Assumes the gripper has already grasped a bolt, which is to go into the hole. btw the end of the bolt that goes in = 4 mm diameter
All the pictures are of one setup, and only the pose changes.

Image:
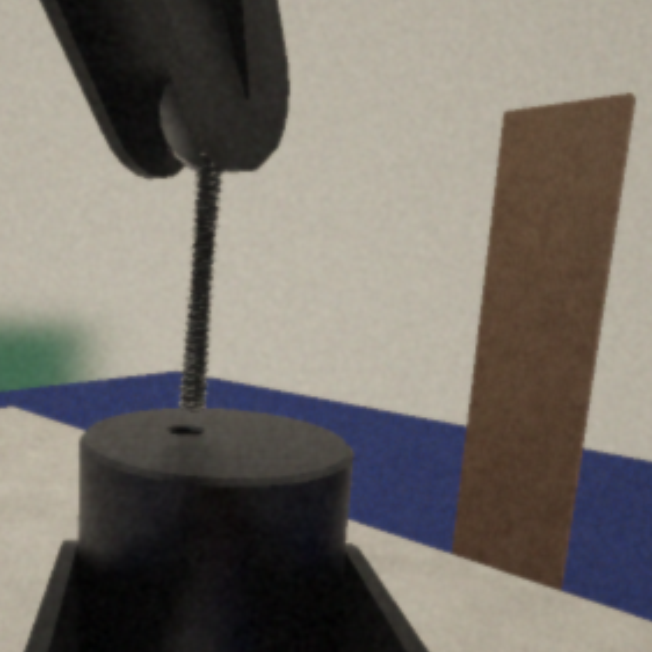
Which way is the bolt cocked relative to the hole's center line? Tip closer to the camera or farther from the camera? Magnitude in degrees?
1° farther
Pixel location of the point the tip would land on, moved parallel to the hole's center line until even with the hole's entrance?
(191, 428)
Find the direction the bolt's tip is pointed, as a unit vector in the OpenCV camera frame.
[-0.07, 0.98, 0.19]

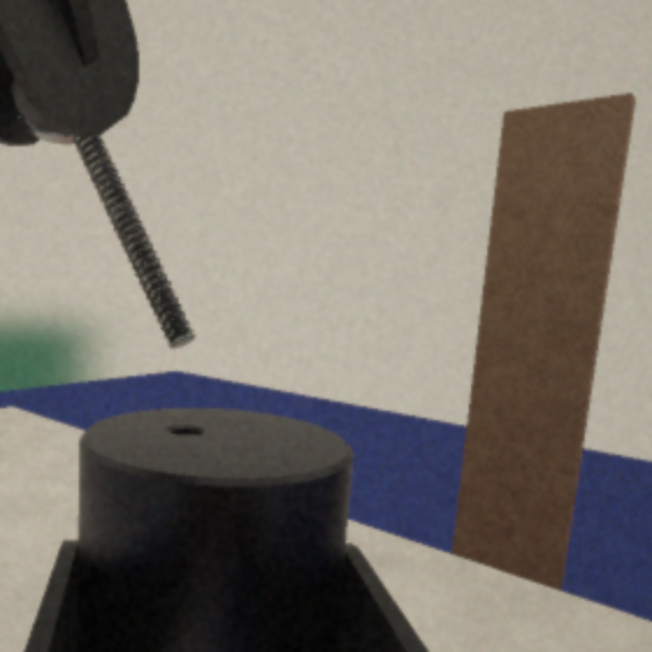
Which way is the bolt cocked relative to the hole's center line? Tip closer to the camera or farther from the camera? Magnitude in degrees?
19° closer
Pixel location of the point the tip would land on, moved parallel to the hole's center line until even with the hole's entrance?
(179, 439)
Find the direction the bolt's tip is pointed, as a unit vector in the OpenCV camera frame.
[0.42, 0.90, -0.15]

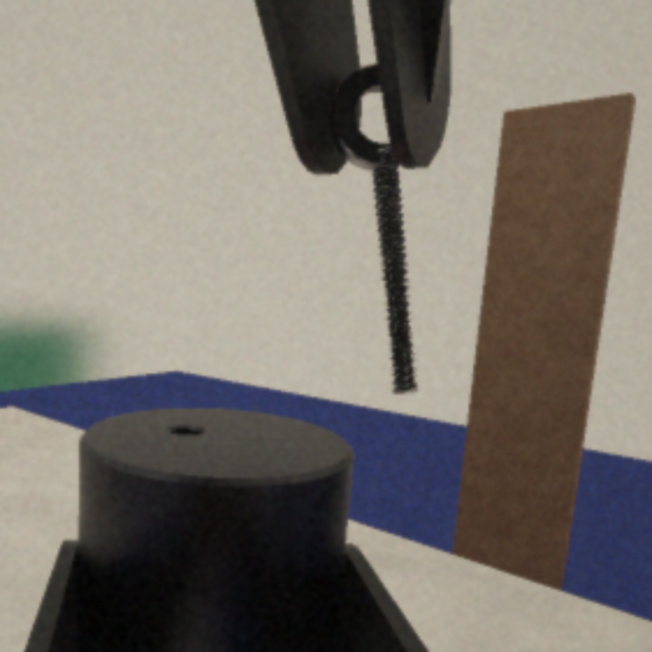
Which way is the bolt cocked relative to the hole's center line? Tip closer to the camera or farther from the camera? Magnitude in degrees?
5° closer
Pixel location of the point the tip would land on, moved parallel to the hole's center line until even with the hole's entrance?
(401, 433)
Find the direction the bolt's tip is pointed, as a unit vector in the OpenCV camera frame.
[0.11, 0.99, 0.05]

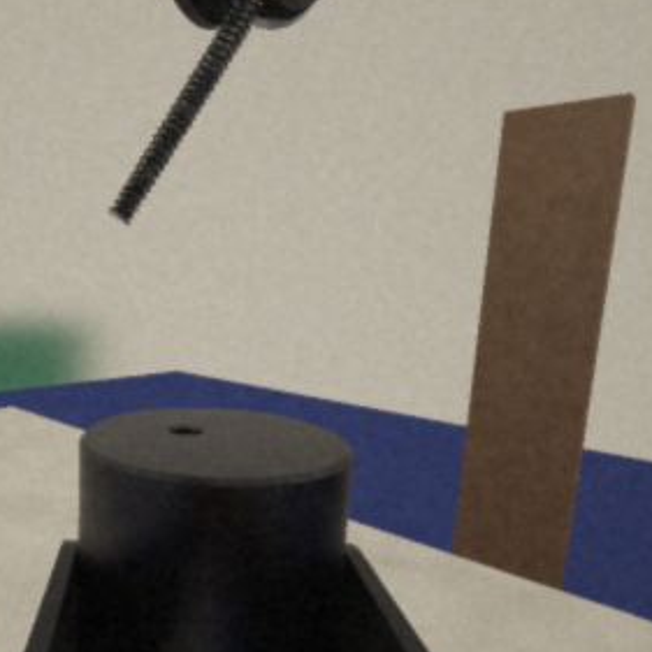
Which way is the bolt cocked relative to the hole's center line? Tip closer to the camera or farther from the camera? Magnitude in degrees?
2° closer
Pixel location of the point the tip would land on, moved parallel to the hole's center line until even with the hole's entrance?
(114, 420)
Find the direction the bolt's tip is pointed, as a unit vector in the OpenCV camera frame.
[-0.54, 0.84, 0.08]

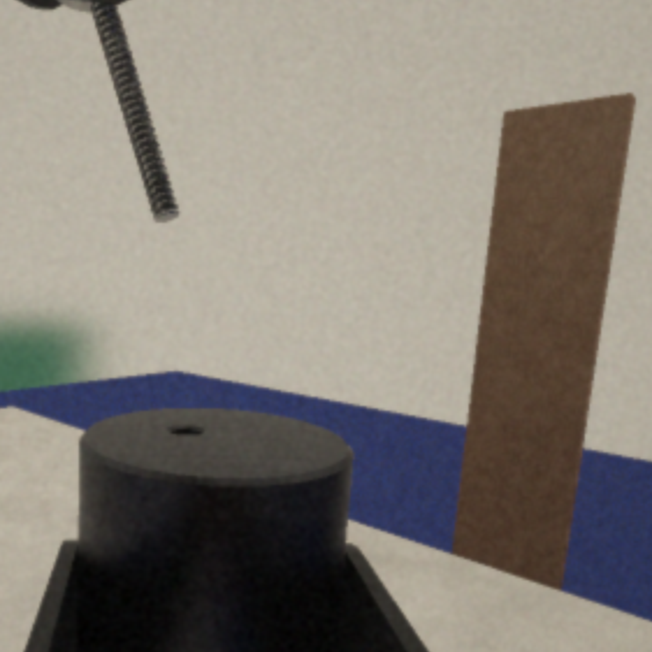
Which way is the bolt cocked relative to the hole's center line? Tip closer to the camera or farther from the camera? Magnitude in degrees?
13° closer
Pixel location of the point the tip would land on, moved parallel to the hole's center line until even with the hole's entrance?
(160, 422)
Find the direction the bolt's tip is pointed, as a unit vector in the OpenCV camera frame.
[0.29, 0.96, -0.04]

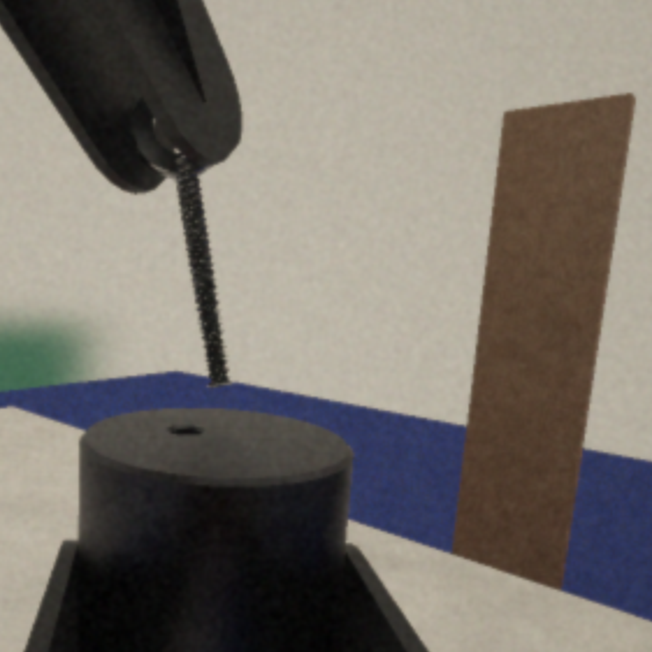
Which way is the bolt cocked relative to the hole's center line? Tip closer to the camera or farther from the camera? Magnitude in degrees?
9° closer
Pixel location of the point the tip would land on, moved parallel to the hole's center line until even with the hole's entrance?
(218, 419)
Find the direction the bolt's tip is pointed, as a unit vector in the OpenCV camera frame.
[0.16, 0.99, 0.01]

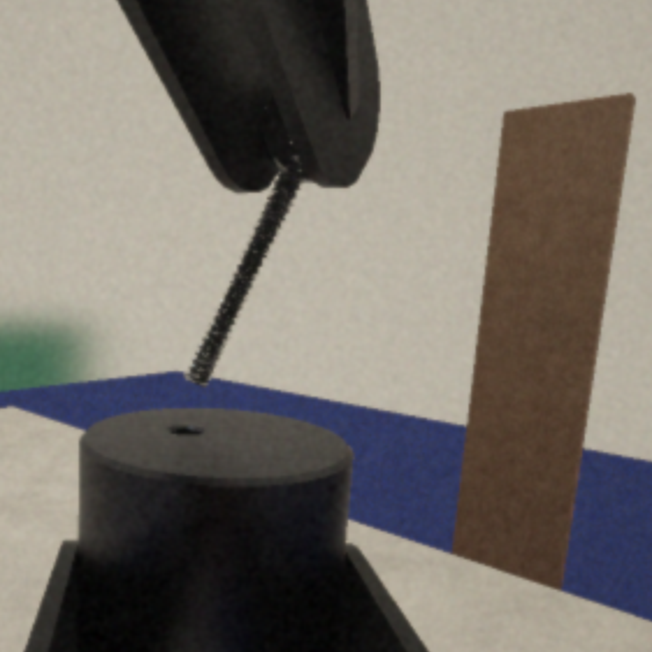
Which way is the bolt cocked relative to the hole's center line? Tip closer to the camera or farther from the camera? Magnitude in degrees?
1° farther
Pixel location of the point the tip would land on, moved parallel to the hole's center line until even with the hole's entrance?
(193, 421)
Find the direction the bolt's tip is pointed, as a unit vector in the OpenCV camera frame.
[-0.42, 0.89, 0.17]

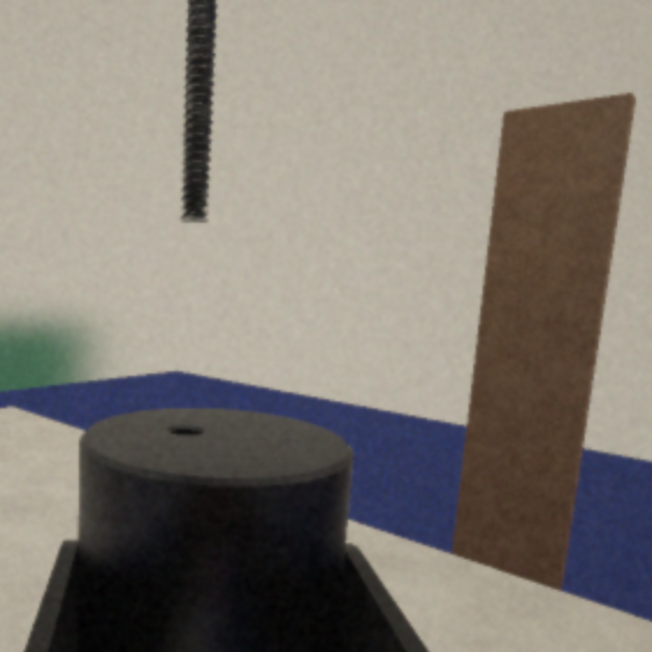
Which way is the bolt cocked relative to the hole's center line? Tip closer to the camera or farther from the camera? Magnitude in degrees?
0°
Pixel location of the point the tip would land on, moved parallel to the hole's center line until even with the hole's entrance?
(186, 430)
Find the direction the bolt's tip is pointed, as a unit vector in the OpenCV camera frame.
[-0.04, 0.99, 0.17]
